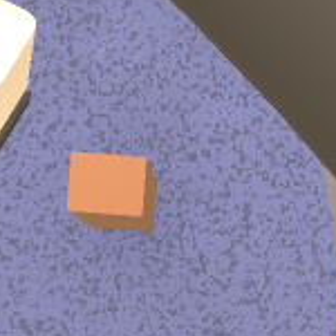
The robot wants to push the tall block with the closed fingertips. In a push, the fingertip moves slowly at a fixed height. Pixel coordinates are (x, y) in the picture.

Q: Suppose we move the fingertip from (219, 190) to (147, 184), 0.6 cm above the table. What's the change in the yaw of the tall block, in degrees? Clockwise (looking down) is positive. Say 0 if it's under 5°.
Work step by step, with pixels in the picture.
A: In the picture, it goes mostly left.
The center of mass is at (116, 195). Projected to the push's height, it's at (122, 203).
The push's line passes above the center of mass.
Pushing left, above the center of mass, turns it counterclockwise.
Answer: -20
